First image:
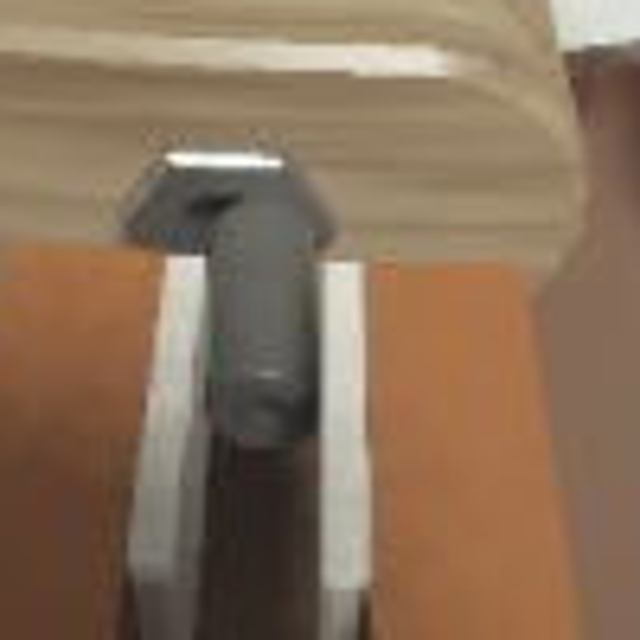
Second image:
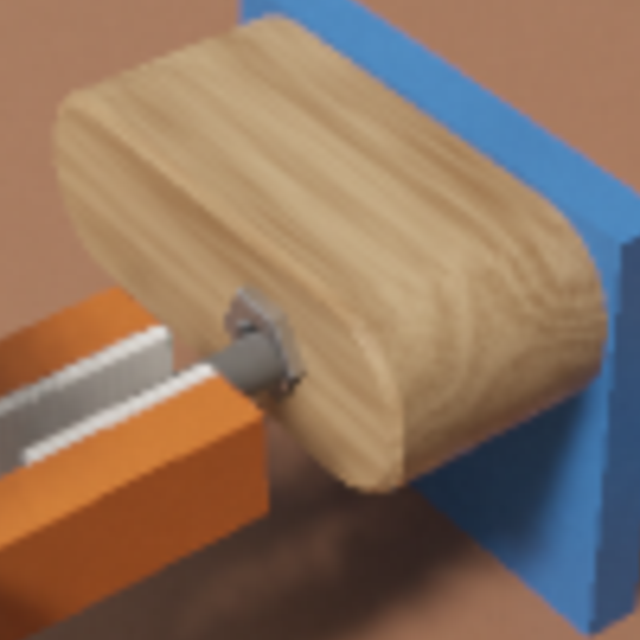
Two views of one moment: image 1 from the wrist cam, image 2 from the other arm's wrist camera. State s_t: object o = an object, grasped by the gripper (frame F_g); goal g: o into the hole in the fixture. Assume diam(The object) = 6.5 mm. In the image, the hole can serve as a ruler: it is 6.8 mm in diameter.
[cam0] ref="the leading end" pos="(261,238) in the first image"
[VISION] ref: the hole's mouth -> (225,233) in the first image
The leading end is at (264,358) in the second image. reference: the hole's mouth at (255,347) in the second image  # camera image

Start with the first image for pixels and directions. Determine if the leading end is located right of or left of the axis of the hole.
Right

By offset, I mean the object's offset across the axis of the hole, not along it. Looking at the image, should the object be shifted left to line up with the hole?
Yes

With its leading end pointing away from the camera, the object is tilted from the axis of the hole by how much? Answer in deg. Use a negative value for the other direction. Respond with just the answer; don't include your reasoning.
0

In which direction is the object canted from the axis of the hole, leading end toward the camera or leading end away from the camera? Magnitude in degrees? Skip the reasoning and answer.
0°
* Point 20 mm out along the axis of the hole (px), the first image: (204,454)
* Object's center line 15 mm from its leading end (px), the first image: (264,399)
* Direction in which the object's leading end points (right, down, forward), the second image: [0.75, -0.46, 0.48]
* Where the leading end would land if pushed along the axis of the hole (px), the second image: (267,357)
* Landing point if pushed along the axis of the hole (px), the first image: (261,235)
